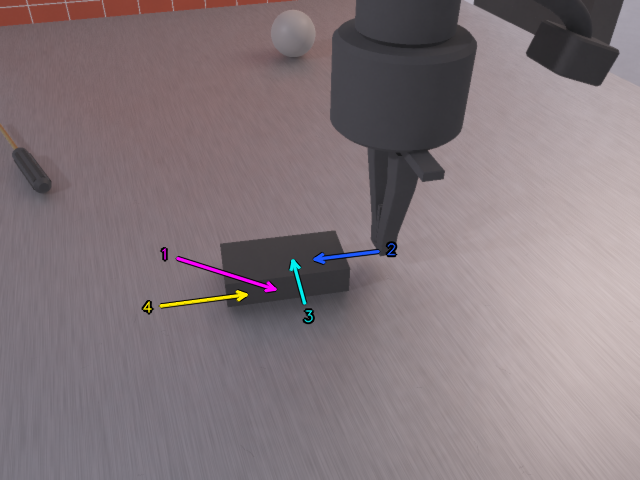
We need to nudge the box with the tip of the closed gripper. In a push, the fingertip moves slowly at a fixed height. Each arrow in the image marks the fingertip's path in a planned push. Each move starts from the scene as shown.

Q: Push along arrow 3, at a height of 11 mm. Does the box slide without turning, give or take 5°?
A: No.

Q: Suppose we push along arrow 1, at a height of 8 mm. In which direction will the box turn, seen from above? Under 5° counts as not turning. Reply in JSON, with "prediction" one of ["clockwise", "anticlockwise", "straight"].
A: {"prediction": "anticlockwise"}

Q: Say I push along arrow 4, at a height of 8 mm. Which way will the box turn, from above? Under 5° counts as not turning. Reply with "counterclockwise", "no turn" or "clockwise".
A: counterclockwise
